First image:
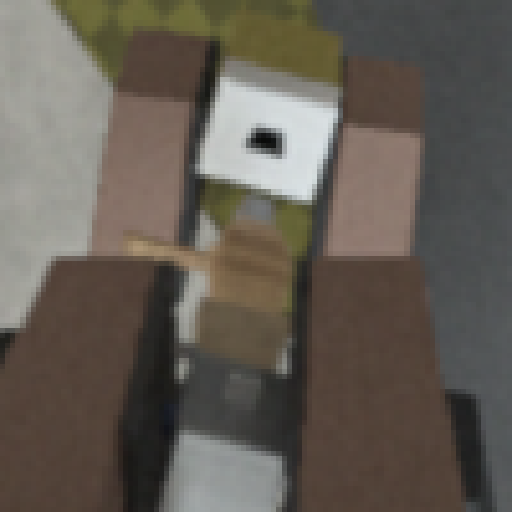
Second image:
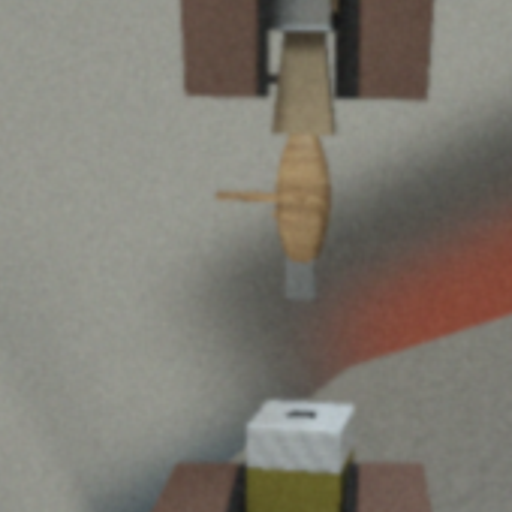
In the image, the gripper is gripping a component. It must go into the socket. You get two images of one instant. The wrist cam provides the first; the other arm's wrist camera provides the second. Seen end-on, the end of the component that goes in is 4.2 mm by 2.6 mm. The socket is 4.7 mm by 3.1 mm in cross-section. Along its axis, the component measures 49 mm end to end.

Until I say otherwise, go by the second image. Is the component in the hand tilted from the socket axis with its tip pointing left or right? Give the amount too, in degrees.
0 degrees

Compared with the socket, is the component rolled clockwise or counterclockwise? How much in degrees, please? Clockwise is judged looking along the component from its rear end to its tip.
Unclear from this view: somewhere between 28 degrees clockwise and 6 degrees counterclockwise. A closer look or another angle would help.
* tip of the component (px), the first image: (257, 208)
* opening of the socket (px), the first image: (267, 141)
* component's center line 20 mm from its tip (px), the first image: (245, 302)
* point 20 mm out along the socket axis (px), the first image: (256, 220)
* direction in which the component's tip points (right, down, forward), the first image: [0.04, -0.26, 0.96]
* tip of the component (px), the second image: (302, 297)
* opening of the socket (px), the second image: (301, 413)
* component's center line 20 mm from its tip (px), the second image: (303, 158)
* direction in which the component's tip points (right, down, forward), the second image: [-0.02, 0.99, 0.11]
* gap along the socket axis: 17.1 mm
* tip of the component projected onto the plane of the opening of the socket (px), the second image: (301, 414)
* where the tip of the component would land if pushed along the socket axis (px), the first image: (266, 141)
